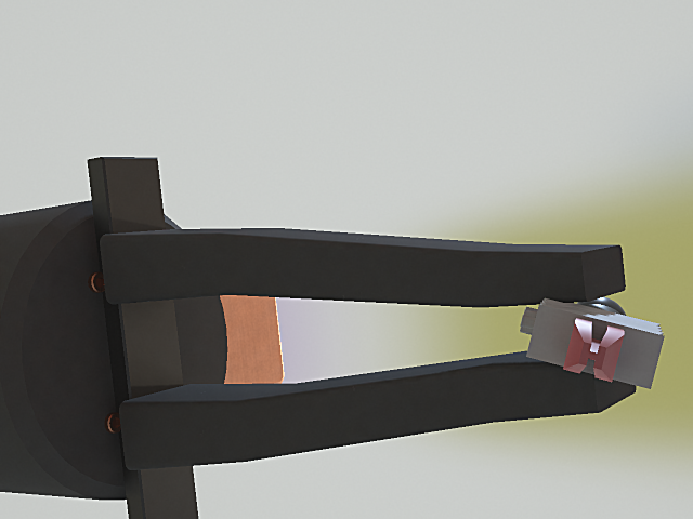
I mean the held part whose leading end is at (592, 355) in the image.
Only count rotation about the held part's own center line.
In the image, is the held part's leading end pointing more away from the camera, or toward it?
toward

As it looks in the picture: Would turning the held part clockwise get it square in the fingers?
no

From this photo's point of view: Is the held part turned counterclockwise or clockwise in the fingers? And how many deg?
19° clockwise

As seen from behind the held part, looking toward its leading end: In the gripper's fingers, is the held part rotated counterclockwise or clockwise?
counterclockwise
